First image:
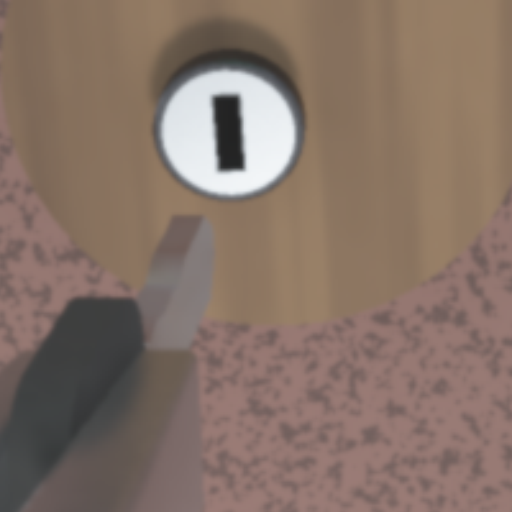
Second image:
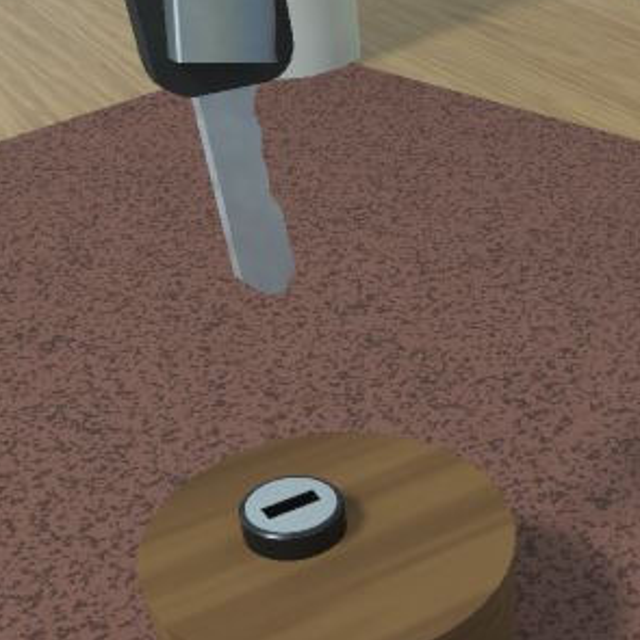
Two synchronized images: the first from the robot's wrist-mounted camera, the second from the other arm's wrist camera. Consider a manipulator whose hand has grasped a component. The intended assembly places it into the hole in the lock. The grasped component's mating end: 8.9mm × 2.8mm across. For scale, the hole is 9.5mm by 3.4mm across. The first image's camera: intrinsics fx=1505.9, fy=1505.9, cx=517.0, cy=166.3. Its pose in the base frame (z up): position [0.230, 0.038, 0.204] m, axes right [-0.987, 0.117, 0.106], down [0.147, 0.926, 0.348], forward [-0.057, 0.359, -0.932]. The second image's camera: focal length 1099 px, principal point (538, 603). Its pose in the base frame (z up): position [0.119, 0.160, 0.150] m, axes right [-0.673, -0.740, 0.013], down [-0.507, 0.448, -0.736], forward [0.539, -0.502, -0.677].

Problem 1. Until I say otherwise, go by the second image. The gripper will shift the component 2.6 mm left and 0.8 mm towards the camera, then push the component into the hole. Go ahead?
Not yet. Swing the component's tail end 3° right and 6° towards the camera, pivoting on its tip. Then make that move, and slide it straight in.
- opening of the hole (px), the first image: (228, 133)
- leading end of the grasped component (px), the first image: (198, 239)
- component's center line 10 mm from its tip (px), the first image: (174, 288)
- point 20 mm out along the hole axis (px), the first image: (214, 197)
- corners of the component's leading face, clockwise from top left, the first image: (181, 226), (212, 226), (214, 253), (184, 252)
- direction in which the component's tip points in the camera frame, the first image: [0.01, -0.37, 0.93]
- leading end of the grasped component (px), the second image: (272, 290)
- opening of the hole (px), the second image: (291, 504)
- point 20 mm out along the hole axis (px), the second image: (272, 399)
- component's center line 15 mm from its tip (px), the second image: (248, 182)
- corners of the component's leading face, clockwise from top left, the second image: (259, 290), (276, 284), (285, 290), (267, 295)
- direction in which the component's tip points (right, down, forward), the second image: [0.07, 0.79, 0.61]
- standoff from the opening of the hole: 37.3 mm
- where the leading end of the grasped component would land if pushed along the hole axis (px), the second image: (306, 499)
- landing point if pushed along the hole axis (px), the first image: (228, 110)
